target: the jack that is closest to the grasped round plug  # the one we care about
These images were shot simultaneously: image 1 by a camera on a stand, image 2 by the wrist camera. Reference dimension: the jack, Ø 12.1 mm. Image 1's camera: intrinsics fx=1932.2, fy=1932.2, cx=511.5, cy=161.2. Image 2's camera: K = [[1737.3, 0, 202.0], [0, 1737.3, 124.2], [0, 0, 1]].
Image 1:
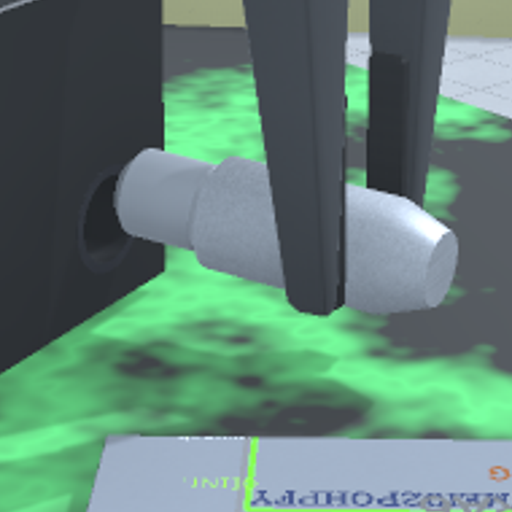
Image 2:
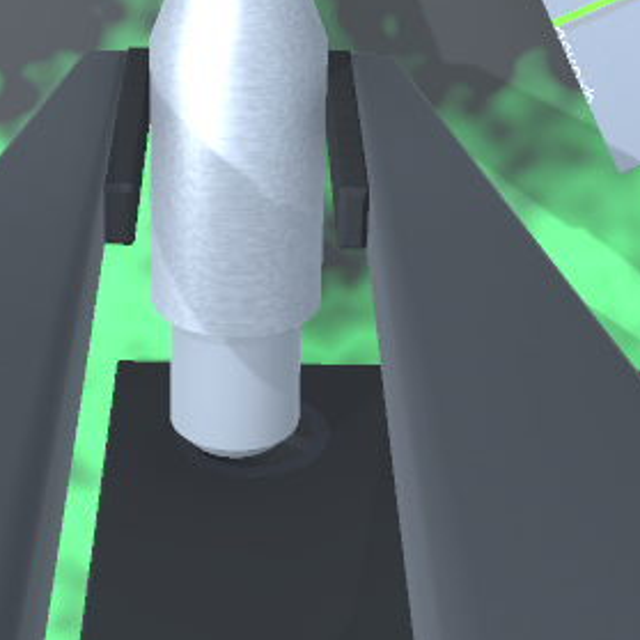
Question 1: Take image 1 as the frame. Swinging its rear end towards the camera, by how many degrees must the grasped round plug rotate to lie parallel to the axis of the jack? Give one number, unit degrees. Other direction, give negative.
1

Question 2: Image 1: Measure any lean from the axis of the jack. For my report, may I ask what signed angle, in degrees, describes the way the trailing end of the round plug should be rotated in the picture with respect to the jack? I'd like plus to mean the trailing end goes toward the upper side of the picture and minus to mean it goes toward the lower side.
+2°

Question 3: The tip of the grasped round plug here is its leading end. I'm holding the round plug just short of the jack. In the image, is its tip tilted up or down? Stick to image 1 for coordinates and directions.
Up

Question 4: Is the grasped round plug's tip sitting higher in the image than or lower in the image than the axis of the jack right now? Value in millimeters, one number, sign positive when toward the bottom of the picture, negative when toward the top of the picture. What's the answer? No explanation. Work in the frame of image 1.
-4.5

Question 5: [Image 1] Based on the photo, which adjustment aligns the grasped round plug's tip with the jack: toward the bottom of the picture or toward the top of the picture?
Down
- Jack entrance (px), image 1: [109, 218]
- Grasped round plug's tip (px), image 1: [131, 188]
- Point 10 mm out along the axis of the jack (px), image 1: [173, 232]
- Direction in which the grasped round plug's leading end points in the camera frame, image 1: [-0.92, -0.22, 0.33]
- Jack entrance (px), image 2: [251, 431]
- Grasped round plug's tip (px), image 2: [234, 433]
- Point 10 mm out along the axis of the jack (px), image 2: [253, 340]
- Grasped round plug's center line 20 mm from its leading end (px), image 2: [236, 237]
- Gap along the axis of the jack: 2.5 mm
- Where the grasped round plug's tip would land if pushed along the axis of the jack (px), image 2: [234, 456]
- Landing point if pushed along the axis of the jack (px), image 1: [115, 185]
